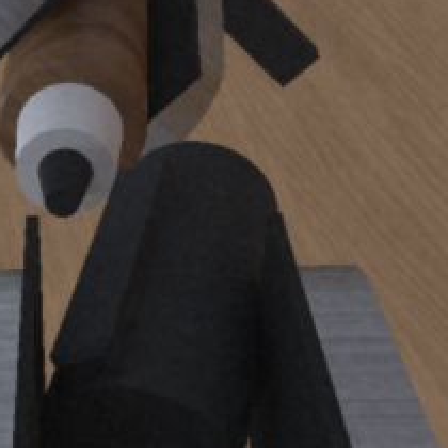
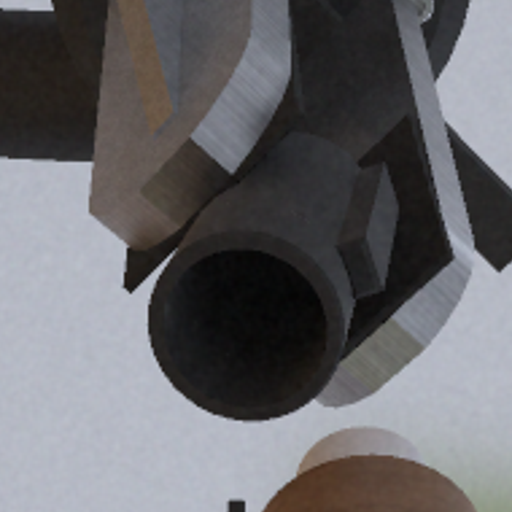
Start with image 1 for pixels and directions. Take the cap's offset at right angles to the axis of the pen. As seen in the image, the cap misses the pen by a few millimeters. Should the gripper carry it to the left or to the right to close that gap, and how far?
To the left, 13 mm
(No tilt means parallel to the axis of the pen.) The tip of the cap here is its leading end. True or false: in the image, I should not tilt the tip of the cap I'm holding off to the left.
False
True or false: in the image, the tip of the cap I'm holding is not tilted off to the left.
True
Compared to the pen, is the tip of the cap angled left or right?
Right.
